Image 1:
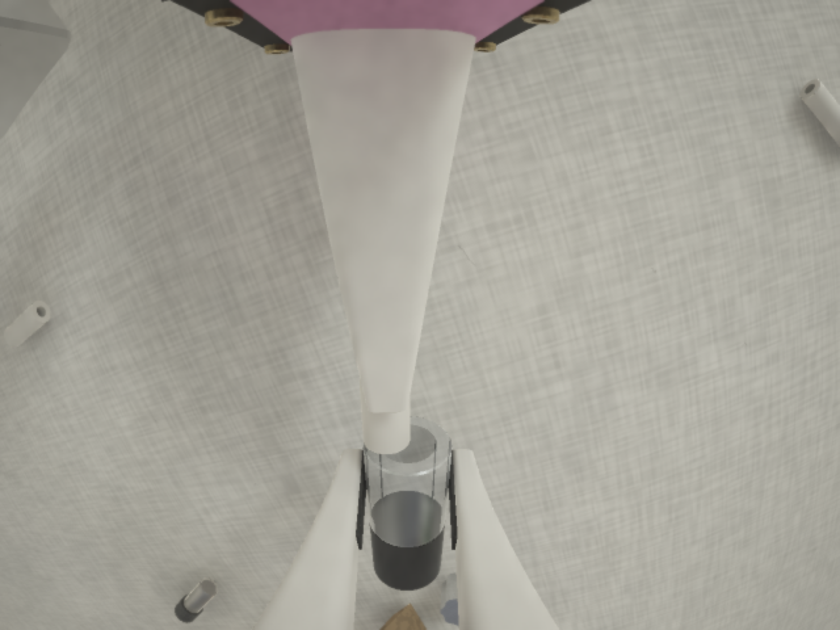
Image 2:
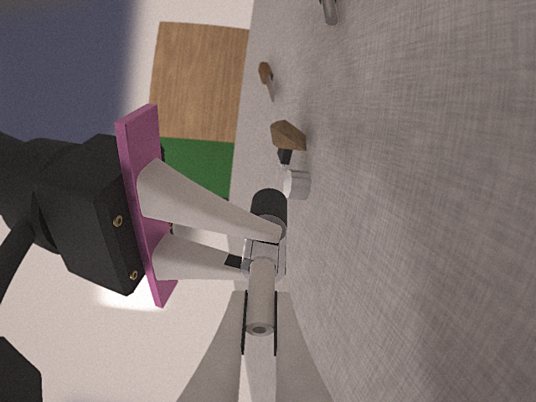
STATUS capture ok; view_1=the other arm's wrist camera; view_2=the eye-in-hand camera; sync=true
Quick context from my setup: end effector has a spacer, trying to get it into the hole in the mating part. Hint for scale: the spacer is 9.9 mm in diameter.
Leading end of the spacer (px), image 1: (386, 438)
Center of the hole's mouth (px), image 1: (407, 442)
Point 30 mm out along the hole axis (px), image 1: (408, 318)
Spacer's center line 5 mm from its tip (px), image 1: (385, 420)
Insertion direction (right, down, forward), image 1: [-0.01, 0.89, 0.46]
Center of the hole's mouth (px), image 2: (263, 271)
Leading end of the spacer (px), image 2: (262, 266)
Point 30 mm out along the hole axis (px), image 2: (256, 334)
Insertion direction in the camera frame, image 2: [0.07, -0.60, 0.80]
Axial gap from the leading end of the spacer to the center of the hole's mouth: 0.16 cm
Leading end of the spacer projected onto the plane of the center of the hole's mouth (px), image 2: (262, 264)
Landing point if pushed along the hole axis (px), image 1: (386, 444)

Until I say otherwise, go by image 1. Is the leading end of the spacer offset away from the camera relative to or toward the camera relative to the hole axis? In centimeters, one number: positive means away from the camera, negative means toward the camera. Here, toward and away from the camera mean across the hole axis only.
-0.04

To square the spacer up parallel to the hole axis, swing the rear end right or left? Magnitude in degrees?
Right, 0.3°

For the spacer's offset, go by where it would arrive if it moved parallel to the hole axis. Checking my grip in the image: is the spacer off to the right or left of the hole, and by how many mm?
Left, 4.5 mm

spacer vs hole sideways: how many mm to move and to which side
4.5 mm, right
